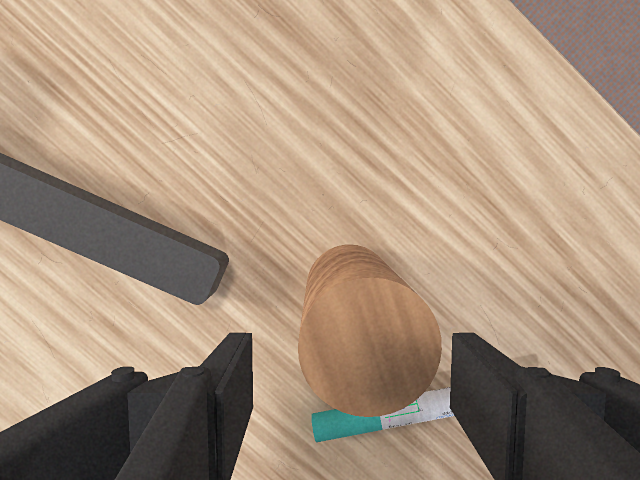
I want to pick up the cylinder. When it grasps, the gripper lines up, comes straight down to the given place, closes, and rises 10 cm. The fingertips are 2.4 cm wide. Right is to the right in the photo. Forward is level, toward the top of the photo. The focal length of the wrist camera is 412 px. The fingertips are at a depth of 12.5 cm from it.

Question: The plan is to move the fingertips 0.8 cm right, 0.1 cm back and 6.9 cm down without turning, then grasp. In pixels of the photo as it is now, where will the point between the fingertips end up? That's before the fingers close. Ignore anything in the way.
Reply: (357, 310)

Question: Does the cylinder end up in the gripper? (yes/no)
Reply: yes
